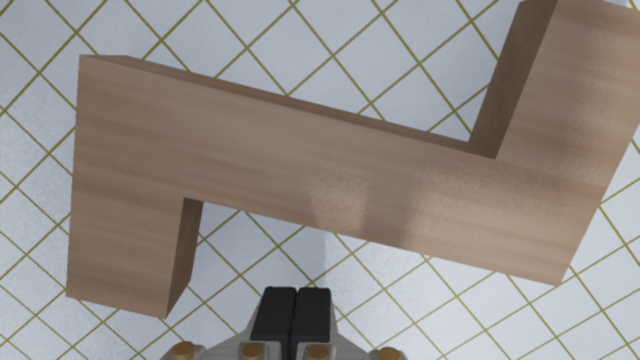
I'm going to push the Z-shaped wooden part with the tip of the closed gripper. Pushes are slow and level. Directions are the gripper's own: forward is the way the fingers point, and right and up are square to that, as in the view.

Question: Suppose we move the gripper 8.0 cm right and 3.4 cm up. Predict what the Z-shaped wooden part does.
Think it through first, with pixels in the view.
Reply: The push goes from [298, 314] to [607, 210].
In the view, it goes mostly right.
The center of mass is at [334, 167].
The push's line passes below the center of mass.
Pushing right, below the center of mass, turns it counterclockwise.
Answer: It slides, and turns counterclockwise by about 15° (seen from above).
